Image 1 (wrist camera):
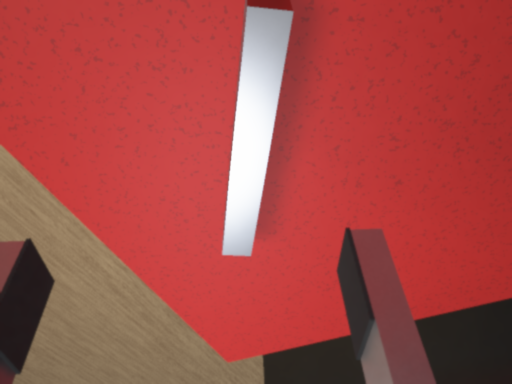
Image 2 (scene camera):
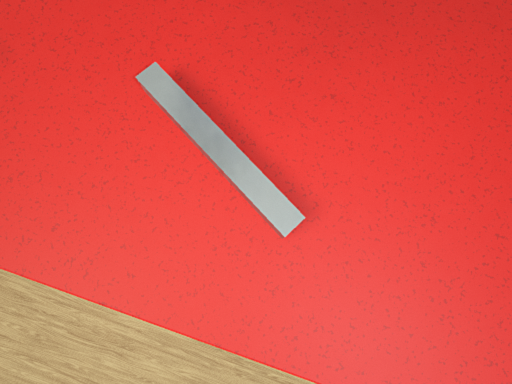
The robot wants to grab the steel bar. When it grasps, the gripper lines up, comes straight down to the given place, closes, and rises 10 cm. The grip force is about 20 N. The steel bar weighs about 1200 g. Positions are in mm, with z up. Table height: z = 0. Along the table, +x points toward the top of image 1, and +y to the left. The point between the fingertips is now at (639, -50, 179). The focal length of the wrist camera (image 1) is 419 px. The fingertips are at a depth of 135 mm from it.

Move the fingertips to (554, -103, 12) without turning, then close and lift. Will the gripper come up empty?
No

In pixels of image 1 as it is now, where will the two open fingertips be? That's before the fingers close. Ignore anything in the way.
(226, 150) and (352, 146)

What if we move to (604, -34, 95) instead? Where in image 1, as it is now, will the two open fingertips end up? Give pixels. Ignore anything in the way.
(89, 174) and (271, 168)

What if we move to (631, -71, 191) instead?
(109, 306) and (410, 295)

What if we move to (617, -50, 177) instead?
(66, 295) and (331, 285)

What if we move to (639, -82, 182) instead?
(143, 266) and (441, 255)

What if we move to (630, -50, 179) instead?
(53, 277) and (336, 266)

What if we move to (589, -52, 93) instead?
(128, 191) and (301, 185)

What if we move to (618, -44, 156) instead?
(66, 246) and (307, 238)
